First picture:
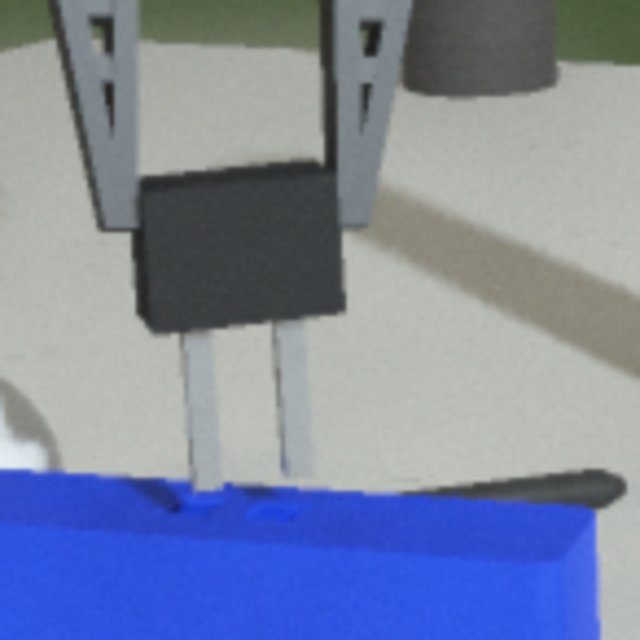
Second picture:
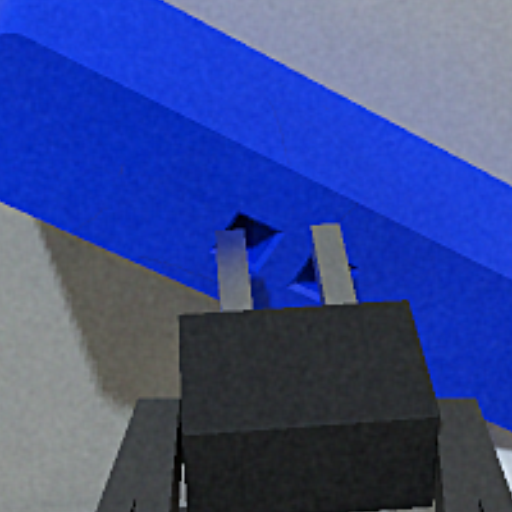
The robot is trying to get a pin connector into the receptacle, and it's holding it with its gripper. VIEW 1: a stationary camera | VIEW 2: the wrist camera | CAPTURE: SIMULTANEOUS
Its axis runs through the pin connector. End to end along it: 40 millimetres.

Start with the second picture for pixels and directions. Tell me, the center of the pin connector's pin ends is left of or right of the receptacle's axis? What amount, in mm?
left, 0.8 mm

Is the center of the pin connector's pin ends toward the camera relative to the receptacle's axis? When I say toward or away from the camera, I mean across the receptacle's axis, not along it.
yes

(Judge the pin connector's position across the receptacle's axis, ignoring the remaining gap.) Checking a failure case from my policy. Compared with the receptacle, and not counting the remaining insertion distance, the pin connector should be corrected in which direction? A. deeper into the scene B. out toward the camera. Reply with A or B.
A

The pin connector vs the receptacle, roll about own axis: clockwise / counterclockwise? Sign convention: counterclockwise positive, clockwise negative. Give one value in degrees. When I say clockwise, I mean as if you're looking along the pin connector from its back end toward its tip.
32

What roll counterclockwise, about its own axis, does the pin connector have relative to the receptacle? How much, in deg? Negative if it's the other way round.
32

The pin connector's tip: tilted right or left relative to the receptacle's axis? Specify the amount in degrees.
left, 1 degree

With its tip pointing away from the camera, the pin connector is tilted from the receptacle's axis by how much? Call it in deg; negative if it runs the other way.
-2

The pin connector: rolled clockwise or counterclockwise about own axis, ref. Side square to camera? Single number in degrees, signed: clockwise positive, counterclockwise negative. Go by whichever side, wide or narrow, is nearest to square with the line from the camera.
6

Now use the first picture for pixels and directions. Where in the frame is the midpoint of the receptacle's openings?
(233, 508)

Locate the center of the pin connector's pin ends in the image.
(252, 480)

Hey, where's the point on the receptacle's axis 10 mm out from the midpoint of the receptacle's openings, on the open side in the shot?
(229, 434)

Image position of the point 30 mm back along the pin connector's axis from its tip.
(236, 251)

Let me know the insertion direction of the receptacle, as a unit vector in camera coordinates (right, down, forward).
[0.04, 0.99, 0.12]

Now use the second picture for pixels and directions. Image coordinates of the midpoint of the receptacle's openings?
(286, 260)

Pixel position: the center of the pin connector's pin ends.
(277, 238)

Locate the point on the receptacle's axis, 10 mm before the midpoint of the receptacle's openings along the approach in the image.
(292, 305)

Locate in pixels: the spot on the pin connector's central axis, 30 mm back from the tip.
(301, 402)

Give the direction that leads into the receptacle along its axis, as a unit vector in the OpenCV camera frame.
[-0.09, -0.48, 0.87]

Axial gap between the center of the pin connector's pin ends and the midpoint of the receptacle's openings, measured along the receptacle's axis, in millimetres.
5.7 mm

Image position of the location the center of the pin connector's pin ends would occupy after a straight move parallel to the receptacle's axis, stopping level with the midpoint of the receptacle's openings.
(274, 214)

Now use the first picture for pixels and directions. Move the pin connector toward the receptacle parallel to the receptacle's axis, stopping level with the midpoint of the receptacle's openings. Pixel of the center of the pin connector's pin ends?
(255, 523)
